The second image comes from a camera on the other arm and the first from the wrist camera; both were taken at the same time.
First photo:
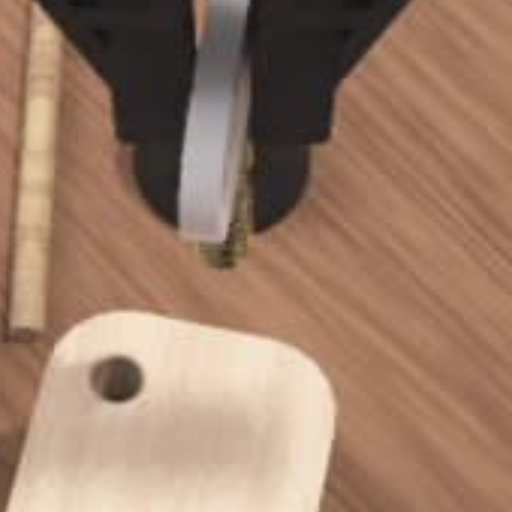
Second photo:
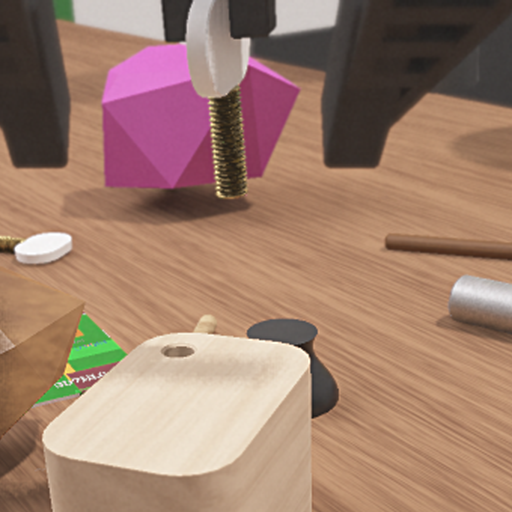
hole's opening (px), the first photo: [118, 377]
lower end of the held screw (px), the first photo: [221, 245]
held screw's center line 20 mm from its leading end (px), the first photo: [221, 147]
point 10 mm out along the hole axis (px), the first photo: [115, 343]
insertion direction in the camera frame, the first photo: [-0.03, 0.31, 0.95]
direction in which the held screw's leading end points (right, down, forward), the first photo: [0.00, 0.26, 0.96]
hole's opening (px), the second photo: [178, 350]
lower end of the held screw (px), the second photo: [232, 193]
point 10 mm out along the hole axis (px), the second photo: [175, 302]
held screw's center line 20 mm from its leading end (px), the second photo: [223, 82]
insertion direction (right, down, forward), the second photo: [0.06, 0.88, 0.47]
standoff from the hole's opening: 30.9 mm
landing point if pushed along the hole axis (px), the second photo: [238, 348]
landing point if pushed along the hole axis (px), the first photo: [214, 365]
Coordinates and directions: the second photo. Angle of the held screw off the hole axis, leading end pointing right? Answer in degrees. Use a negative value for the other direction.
2
